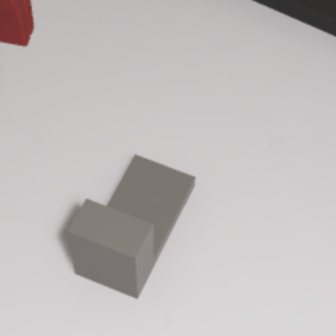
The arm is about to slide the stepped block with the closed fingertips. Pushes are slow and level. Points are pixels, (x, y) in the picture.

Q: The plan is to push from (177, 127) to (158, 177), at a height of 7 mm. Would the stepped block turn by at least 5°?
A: No
